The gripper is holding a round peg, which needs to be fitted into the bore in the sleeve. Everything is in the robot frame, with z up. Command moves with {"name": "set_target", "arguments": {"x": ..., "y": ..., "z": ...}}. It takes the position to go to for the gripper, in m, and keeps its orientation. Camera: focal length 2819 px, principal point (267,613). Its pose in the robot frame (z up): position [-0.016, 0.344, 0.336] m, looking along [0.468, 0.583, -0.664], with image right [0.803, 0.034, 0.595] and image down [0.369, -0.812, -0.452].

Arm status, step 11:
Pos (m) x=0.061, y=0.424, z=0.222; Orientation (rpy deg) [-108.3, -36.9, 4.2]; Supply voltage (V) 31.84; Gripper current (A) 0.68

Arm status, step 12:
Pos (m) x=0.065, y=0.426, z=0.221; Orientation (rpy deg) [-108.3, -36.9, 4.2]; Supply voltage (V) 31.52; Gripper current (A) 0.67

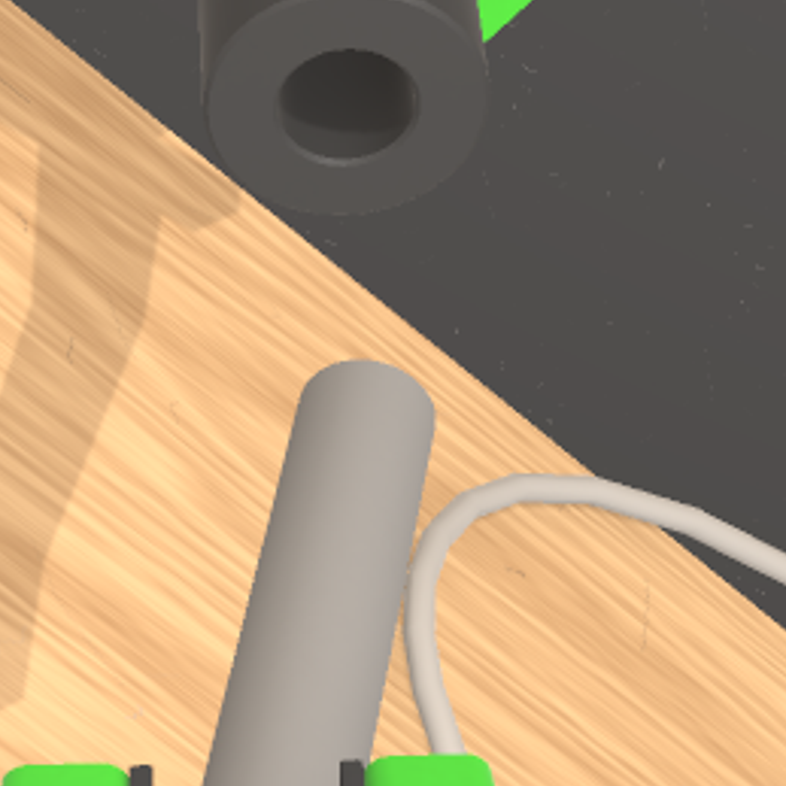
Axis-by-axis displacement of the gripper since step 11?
x=0.004, y=0.002, z=-0.001
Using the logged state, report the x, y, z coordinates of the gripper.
x=0.065, y=0.426, z=0.221
